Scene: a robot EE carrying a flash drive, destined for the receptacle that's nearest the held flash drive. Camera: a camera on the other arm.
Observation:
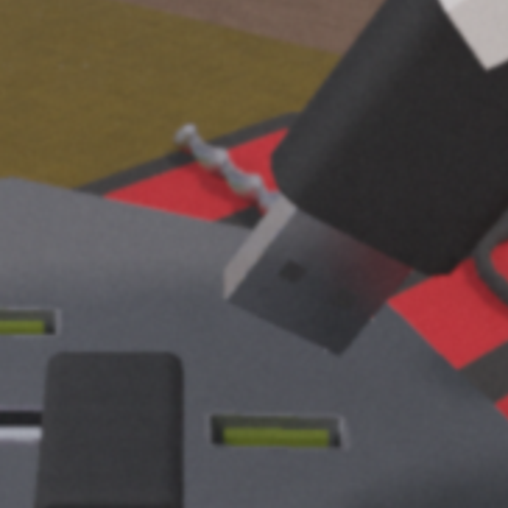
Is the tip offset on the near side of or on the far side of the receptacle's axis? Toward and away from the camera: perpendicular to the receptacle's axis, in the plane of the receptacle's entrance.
near side

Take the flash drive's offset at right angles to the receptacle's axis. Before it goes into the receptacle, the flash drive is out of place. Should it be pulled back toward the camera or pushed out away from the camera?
Pushed out

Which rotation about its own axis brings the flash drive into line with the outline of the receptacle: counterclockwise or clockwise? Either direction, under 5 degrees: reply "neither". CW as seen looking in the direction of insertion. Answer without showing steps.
neither

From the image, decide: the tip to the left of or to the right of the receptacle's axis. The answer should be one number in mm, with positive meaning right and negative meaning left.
-1

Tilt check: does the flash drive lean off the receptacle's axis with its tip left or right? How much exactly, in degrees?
left, 29.2 degrees

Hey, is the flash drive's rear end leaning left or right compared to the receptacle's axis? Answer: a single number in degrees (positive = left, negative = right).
-29.2

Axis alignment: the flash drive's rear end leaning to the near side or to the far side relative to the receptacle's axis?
near side
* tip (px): [281, 314]
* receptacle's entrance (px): [277, 431]
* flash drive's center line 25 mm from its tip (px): [451, 102]
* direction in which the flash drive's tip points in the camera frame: [-0.51, 0.71, 0.48]
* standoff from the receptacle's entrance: 13 mm
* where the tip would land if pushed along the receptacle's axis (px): [270, 441]
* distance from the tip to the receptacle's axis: 2 mm
